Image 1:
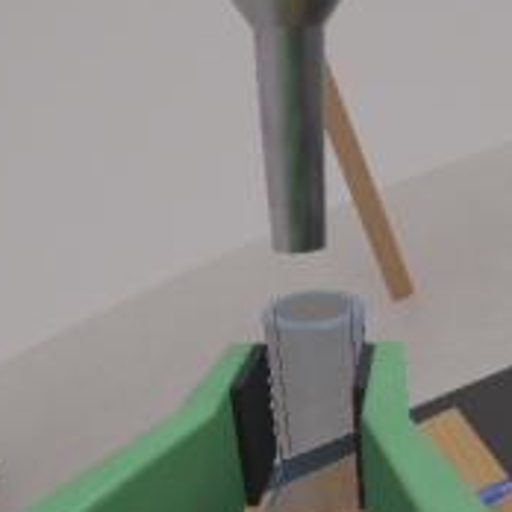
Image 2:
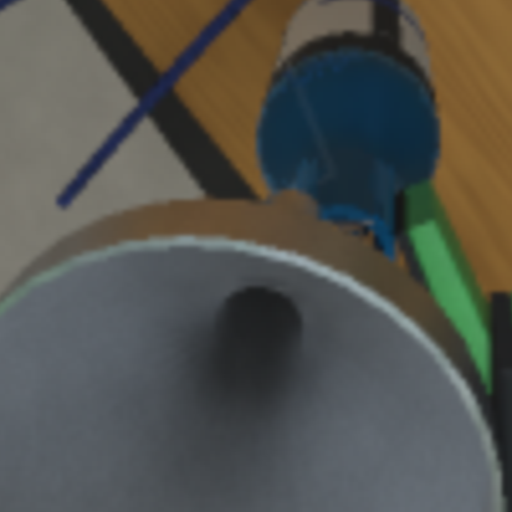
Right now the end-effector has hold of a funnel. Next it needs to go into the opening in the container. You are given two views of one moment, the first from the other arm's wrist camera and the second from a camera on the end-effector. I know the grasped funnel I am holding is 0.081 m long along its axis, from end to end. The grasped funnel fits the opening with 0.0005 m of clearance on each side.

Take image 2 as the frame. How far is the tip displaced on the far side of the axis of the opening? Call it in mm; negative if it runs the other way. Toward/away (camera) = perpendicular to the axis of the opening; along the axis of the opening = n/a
-8.2

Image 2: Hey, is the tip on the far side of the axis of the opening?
no
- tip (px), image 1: [299, 247]

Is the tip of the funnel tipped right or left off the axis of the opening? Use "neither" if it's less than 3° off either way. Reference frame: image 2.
neither

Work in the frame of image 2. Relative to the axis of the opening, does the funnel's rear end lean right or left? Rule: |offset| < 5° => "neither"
neither

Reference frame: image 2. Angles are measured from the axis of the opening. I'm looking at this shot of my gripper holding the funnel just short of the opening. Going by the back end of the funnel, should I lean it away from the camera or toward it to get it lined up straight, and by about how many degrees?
Away from the camera, 3°
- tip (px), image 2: [290, 221]
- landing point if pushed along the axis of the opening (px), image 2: [293, 203]
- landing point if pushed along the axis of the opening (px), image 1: [302, 285]
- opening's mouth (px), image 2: [340, 257]
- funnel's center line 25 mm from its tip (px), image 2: [271, 283]
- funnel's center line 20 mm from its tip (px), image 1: [293, 138]
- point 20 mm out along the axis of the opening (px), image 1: [305, 192]
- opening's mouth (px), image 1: [312, 307]
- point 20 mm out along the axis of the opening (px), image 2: [337, 313]
